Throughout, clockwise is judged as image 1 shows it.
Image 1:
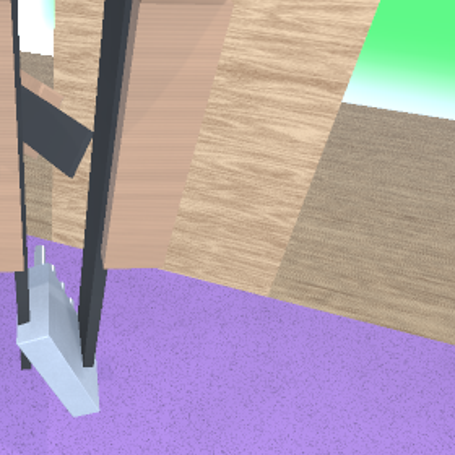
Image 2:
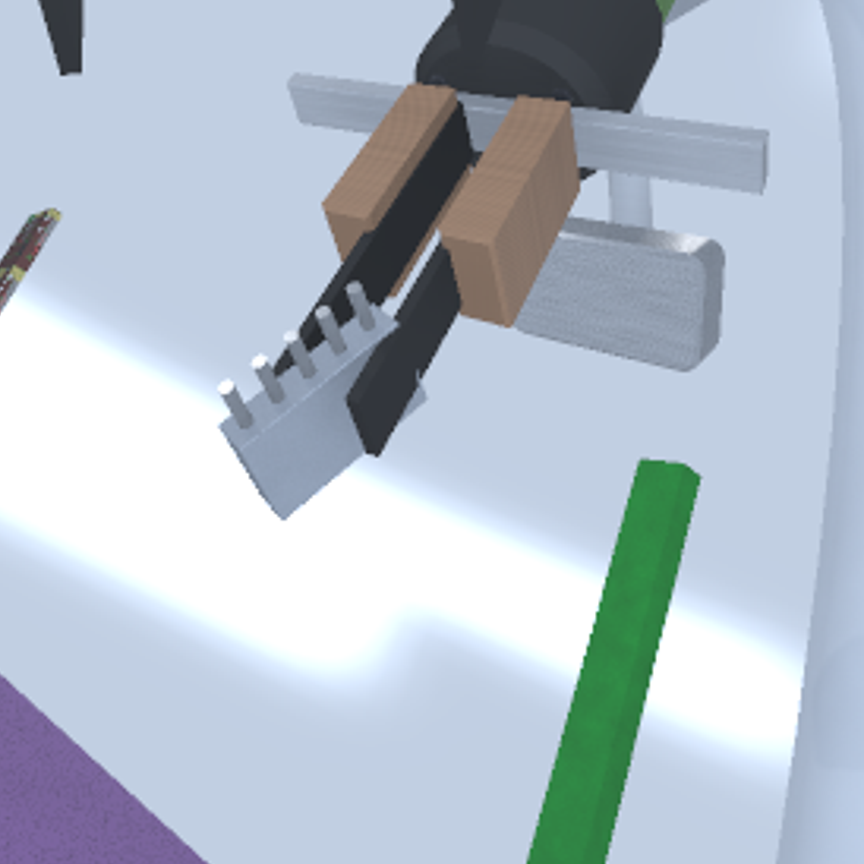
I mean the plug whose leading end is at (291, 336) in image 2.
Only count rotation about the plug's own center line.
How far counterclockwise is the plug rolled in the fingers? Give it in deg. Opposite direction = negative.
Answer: 23

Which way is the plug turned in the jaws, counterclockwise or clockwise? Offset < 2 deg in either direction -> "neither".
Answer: counterclockwise
